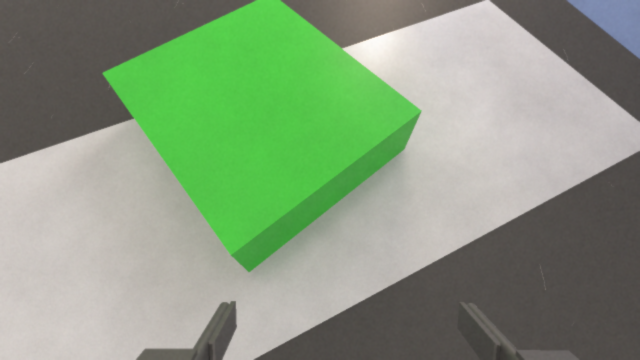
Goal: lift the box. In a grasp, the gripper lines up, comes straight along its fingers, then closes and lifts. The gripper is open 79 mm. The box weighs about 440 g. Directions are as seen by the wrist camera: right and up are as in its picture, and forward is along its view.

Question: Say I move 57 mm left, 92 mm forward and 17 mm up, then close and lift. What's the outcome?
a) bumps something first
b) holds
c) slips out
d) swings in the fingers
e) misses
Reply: c

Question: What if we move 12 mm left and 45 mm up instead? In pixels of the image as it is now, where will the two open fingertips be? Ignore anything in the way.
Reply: (203, 187) and (424, 188)

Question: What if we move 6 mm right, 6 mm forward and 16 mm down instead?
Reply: (256, 348) and (466, 349)

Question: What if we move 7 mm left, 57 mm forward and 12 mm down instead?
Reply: (253, 289) and (397, 289)

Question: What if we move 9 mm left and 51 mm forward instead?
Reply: (246, 270) and (395, 271)

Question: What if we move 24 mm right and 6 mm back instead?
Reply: (301, 321) and (535, 322)

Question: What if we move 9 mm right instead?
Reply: (261, 313) and (482, 314)
